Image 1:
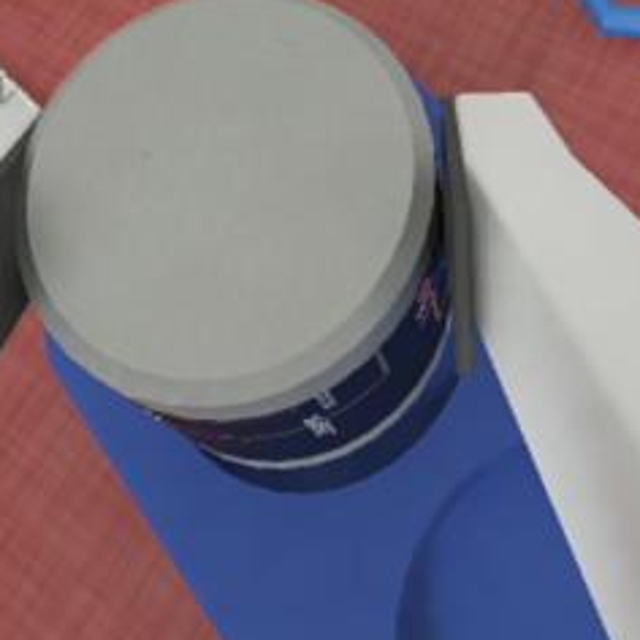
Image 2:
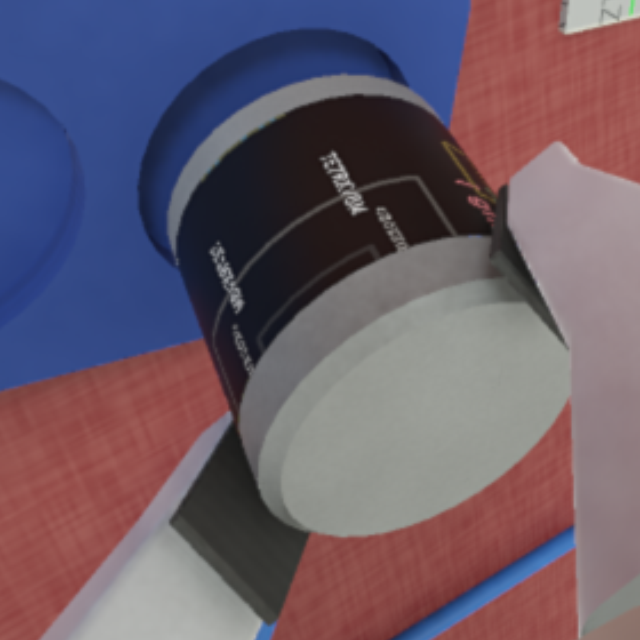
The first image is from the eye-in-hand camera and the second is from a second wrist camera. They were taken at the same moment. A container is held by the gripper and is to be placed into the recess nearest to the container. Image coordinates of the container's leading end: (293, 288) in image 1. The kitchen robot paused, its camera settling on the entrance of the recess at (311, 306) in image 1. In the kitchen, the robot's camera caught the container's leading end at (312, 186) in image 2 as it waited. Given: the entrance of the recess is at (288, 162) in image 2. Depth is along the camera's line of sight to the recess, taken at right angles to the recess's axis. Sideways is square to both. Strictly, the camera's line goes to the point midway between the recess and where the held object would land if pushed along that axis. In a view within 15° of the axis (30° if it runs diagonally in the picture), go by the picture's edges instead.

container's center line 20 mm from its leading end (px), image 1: (267, 246)
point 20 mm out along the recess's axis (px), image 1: (263, 271)
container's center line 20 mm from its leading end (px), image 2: (360, 275)
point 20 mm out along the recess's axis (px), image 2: (346, 229)
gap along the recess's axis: 7.3 mm
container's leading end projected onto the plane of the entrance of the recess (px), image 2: (292, 163)
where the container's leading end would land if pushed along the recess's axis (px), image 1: (310, 300)
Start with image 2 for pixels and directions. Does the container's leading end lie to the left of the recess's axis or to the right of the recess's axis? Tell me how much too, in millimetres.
right, 0.4 mm
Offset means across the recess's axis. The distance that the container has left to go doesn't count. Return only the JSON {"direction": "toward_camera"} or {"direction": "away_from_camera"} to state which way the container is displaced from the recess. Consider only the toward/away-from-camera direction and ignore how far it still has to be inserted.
{"direction": "away_from_camera"}
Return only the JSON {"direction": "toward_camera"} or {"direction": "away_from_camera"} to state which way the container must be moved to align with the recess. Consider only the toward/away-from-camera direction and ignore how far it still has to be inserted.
{"direction": "toward_camera"}
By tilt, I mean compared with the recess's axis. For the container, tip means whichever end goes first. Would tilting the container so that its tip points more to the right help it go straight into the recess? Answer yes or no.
no
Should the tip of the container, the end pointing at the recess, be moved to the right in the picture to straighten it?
No
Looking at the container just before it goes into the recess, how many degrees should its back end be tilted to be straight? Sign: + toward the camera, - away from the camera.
+3°
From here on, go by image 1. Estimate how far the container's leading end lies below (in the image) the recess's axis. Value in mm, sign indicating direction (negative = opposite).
-0.7
